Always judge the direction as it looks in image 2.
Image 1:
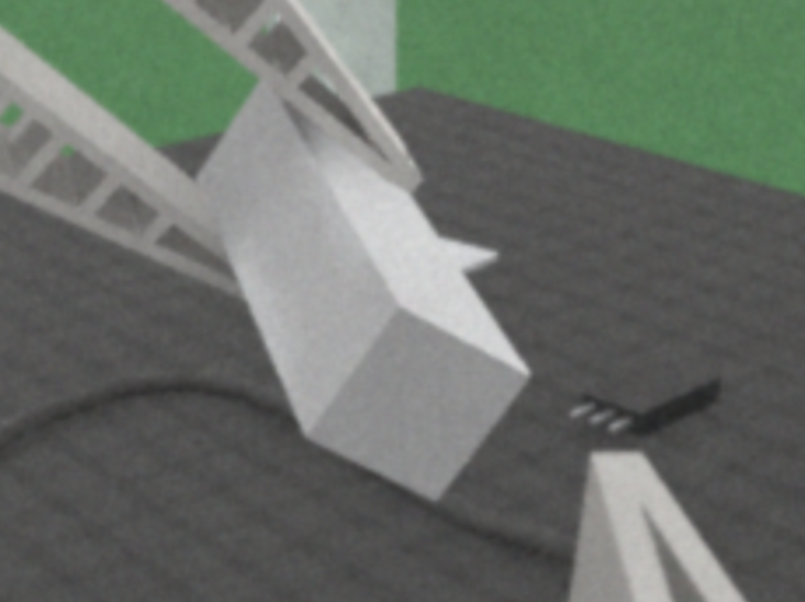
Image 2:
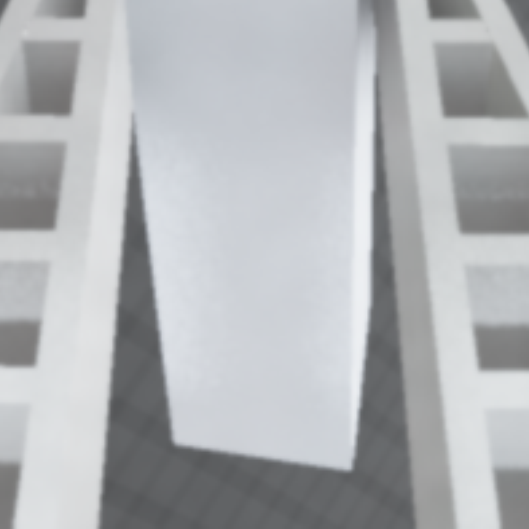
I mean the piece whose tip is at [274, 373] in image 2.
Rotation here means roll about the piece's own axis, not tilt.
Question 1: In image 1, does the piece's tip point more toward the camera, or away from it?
Toward
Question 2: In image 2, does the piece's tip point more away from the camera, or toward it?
Away
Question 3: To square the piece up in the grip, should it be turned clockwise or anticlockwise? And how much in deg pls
Anticlockwise, 9°
